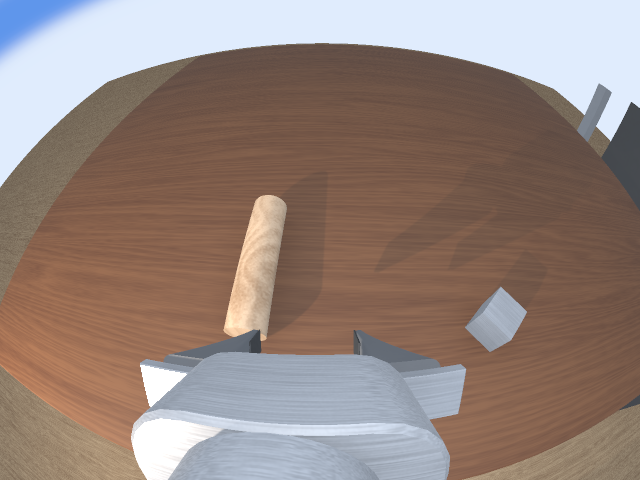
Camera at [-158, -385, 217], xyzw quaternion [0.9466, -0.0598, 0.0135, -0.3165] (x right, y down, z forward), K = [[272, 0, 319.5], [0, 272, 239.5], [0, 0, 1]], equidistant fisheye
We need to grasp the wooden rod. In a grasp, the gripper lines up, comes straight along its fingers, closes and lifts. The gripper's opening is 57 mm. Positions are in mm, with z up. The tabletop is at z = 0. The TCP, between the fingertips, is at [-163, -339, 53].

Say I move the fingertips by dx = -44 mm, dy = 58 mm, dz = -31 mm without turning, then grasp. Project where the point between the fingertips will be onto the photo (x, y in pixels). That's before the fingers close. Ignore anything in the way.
[248, 288]

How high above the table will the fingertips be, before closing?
23 mm

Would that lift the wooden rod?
Yes.

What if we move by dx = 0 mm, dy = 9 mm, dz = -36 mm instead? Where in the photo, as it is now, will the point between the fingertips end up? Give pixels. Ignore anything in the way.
[308, 343]

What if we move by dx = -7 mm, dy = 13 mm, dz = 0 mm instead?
[293, 323]
